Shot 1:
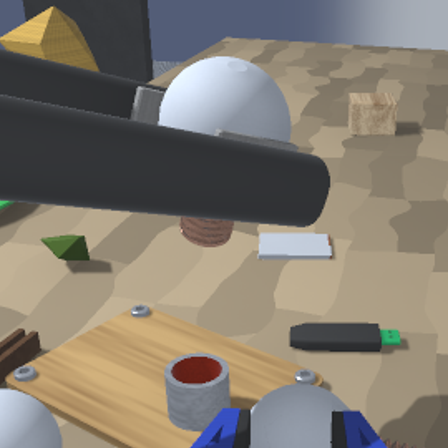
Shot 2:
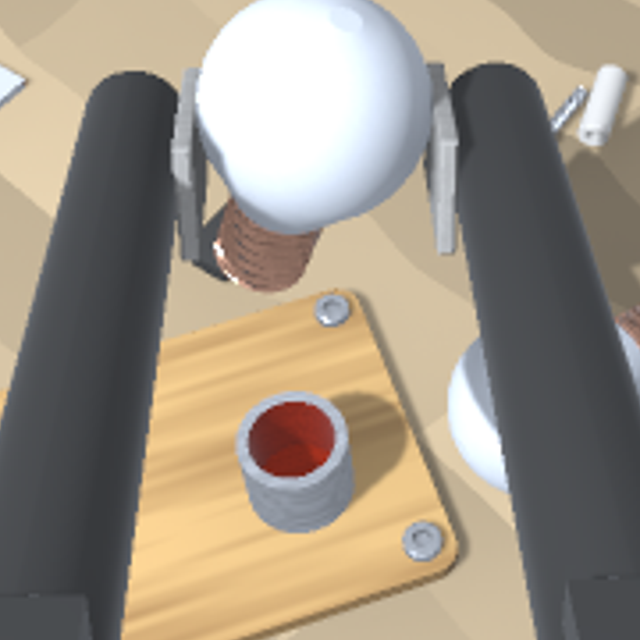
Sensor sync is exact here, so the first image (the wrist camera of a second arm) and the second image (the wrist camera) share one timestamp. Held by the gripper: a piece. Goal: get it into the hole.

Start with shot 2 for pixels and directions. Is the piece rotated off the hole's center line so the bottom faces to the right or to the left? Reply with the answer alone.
left

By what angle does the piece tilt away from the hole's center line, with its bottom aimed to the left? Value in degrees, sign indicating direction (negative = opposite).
20

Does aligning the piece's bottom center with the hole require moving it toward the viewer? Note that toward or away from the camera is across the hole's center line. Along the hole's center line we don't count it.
yes

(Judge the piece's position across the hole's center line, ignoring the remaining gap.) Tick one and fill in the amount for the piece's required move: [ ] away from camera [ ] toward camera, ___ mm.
Toward camera, 5.2 mm

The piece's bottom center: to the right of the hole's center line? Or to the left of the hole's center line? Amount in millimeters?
right, 1.0 mm
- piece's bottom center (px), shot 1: (205, 231)
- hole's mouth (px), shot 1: (196, 369)
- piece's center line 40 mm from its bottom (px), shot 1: (231, 94)
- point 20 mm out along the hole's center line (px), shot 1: (192, 309)
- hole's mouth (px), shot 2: (291, 439)
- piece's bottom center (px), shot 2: (260, 256)
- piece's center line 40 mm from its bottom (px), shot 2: (331, 60)
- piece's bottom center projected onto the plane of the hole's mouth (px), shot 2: (291, 411)
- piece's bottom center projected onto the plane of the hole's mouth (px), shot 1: (212, 363)

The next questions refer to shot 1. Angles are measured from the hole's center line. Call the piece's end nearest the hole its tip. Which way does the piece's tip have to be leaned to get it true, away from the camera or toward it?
Toward

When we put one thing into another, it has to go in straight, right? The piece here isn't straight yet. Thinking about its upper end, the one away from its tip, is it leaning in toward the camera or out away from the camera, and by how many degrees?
In toward the camera, 17 degrees.
